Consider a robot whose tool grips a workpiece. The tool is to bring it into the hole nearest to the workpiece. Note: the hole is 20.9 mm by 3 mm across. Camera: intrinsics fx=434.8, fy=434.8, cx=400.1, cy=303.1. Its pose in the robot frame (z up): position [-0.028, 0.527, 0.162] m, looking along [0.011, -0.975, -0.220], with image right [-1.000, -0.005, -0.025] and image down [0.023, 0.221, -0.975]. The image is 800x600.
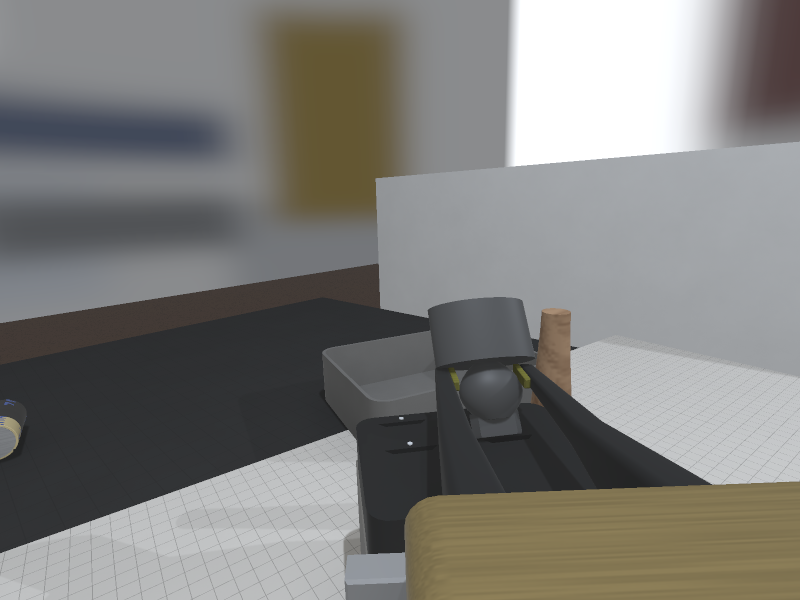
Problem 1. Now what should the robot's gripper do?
Swing the workpiece's back end 13° right and 31° toward the camera, pivoting on its tip. Twist it 3° counterclockwise, as seen from its back end. Shift the workpiece 3.9 mm right and 1.4 mm away from the camera. Then guide it straight in.

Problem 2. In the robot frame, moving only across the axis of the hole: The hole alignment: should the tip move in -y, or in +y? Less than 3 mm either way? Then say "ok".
ok

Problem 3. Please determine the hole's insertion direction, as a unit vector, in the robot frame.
[0.00, 0.00, -1.00]

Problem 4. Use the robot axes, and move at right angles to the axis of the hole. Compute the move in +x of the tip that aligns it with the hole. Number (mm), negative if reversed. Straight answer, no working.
-4.1

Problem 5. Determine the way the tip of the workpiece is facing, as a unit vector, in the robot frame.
[-0.09, 0.54, -0.83]

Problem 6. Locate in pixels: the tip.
(499, 435)

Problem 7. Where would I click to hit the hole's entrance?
(509, 439)

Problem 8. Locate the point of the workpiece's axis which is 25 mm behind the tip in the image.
(487, 373)

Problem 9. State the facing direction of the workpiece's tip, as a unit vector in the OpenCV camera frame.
[0.11, 0.93, -0.35]

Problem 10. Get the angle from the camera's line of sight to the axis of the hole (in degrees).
60

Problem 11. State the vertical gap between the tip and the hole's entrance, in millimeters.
1.7

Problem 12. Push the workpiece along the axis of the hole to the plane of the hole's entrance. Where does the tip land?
(498, 439)

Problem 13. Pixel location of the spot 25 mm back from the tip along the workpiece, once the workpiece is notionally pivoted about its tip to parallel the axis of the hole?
(500, 376)
